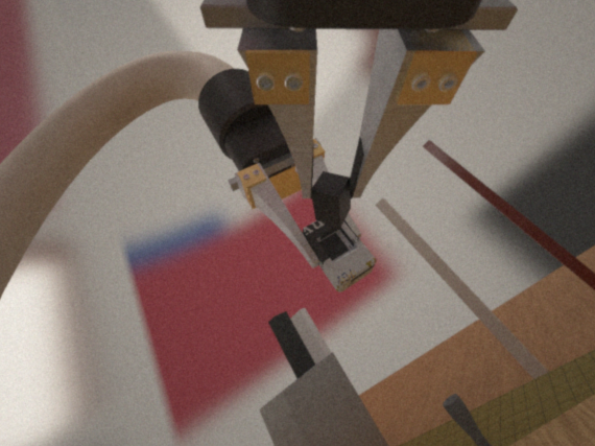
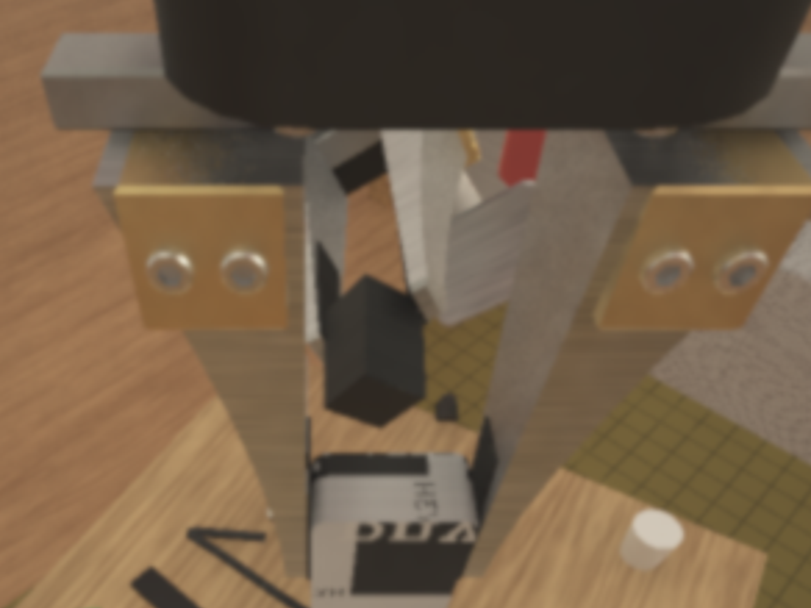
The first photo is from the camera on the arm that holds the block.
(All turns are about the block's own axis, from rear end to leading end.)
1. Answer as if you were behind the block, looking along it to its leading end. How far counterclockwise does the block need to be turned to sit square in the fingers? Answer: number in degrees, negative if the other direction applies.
28
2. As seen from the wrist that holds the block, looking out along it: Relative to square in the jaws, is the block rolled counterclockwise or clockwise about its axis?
clockwise
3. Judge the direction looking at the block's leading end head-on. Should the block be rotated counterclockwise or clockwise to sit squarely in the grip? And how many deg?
clockwise, 28 degrees
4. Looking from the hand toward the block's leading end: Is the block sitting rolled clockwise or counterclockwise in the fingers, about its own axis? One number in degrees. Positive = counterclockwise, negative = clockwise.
-28
